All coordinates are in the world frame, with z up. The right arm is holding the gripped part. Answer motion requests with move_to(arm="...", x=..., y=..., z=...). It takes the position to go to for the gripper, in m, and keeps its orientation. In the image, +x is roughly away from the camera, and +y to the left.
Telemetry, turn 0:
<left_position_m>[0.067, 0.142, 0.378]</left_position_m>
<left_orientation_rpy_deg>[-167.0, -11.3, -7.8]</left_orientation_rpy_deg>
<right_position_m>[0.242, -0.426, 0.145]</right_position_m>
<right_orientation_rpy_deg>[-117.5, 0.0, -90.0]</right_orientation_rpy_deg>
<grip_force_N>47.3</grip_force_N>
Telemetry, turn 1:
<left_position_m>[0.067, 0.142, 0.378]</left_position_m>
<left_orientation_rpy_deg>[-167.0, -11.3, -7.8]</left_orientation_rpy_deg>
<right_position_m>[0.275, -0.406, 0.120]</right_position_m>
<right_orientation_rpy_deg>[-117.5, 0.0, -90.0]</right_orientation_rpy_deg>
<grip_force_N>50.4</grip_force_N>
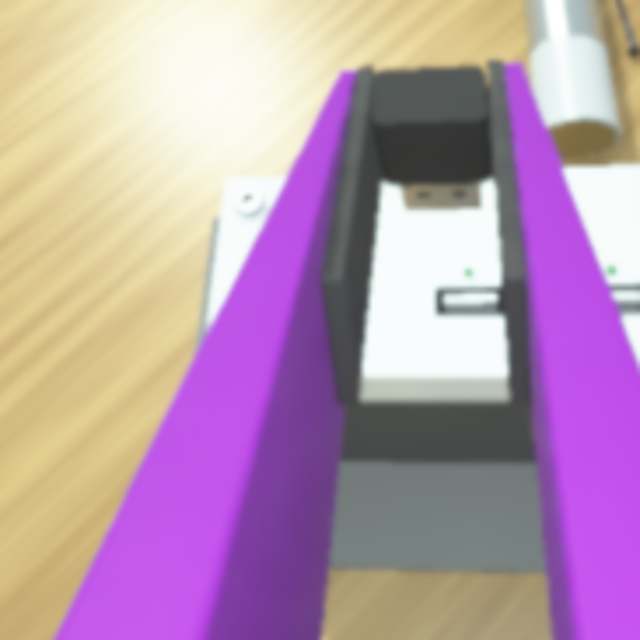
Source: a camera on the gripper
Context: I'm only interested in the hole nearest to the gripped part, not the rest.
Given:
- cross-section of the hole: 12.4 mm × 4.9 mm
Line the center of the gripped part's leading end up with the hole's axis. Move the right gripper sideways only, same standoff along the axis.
move_to(arm="right", x=0.274, y=-0.408, z=0.120)
